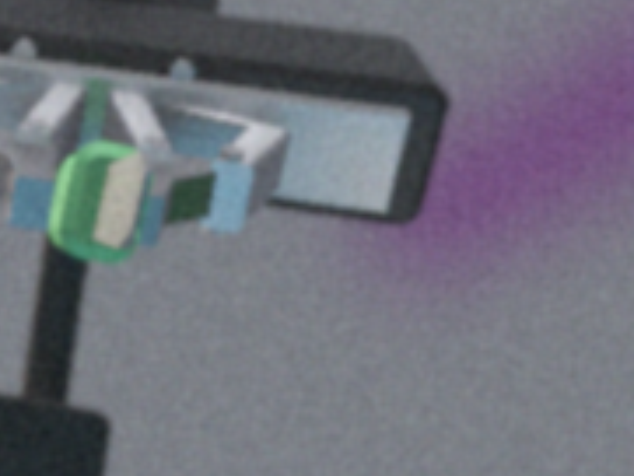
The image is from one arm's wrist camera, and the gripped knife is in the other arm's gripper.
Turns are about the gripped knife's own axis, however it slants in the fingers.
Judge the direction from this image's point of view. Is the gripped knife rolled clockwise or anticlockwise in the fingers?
clockwise

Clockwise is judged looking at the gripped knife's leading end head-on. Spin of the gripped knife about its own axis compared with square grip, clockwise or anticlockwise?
clockwise
